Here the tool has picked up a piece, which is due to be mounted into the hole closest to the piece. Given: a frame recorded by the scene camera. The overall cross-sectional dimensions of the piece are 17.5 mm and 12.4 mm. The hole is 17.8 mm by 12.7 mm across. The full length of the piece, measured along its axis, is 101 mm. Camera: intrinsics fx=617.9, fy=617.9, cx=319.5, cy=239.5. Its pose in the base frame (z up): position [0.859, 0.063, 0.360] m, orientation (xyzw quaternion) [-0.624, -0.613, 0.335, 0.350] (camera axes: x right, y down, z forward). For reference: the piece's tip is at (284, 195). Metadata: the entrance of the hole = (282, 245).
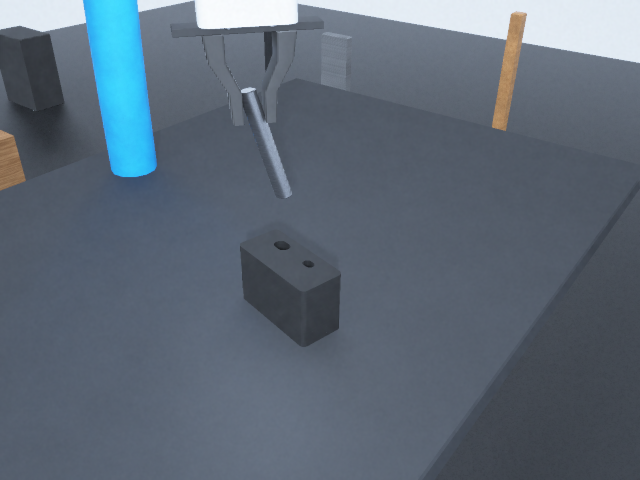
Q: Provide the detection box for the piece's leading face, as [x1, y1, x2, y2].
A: [276, 192, 291, 198]

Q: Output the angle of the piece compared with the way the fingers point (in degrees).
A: 15.9 degrees

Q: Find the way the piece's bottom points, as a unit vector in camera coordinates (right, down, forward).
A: [0.28, 0.83, 0.49]

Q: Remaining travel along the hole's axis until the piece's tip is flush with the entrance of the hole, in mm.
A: 54.2 mm

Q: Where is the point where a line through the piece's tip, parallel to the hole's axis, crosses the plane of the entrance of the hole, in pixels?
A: (285, 245)

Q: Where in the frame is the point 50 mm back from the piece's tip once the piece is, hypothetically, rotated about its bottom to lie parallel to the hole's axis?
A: (283, 144)

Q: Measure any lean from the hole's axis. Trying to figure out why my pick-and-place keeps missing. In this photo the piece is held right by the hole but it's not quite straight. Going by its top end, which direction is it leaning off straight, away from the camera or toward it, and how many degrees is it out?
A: Away from the camera, 2.6°

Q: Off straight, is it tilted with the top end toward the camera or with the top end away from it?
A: Top away

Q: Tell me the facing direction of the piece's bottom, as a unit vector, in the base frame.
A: [0.03, 0.29, -0.96]

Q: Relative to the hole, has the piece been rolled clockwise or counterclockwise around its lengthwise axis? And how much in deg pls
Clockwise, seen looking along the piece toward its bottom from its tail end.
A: counterclockwise, 3.0 degrees

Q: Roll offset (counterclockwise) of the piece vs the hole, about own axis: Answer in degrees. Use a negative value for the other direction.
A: 3.0

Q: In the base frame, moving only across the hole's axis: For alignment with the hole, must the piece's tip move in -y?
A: yes

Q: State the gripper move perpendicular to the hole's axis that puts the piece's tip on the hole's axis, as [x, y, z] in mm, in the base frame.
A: [-0.1, -3.1, 0.0]

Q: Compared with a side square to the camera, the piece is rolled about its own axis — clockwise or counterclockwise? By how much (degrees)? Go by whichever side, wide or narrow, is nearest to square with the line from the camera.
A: counterclockwise, 31.3 degrees

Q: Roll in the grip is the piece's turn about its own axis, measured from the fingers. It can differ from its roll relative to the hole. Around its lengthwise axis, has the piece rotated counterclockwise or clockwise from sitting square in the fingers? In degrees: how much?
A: counterclockwise, 28.5 degrees

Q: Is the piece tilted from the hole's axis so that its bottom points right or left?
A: right

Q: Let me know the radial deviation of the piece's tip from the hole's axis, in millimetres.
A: 3.1 mm
